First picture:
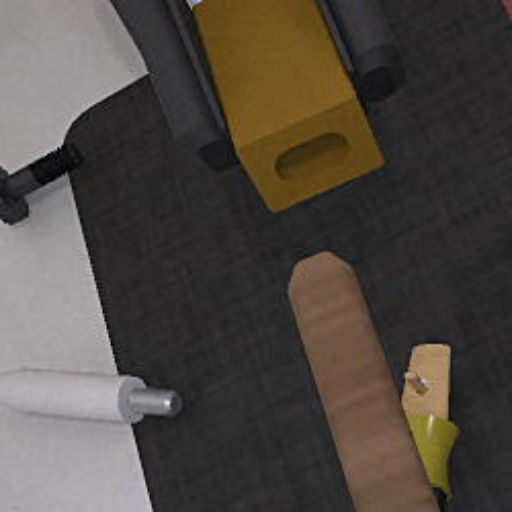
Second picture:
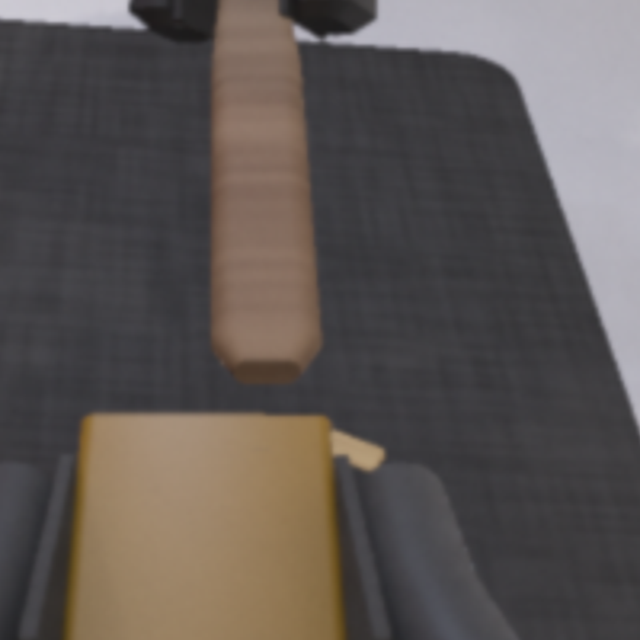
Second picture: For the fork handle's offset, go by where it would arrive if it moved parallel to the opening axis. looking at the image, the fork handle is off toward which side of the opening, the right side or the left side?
the right side

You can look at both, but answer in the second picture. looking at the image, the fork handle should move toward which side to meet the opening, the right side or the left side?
the left side

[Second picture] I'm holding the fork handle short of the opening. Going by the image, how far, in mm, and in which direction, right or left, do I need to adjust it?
5.4 mm, left

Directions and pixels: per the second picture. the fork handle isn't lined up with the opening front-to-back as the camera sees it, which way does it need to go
forward, toward the camera
